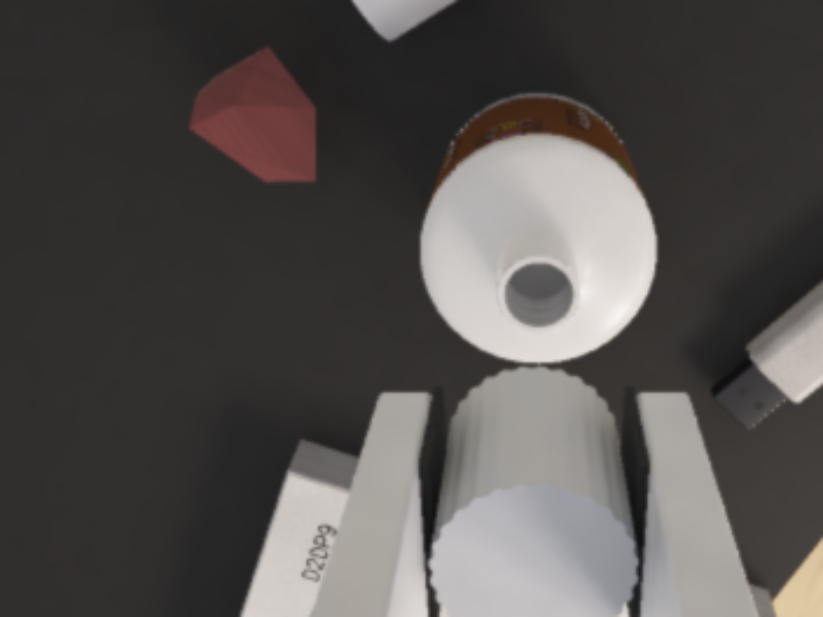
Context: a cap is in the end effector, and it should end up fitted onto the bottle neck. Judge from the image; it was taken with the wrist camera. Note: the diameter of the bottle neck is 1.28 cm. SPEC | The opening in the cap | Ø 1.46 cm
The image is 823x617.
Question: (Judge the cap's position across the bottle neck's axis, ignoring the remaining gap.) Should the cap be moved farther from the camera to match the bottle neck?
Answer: No
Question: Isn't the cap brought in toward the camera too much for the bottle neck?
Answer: No
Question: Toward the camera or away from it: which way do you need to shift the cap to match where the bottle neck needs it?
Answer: Toward
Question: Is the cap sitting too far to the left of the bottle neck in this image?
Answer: Yes
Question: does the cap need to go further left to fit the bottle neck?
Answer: no
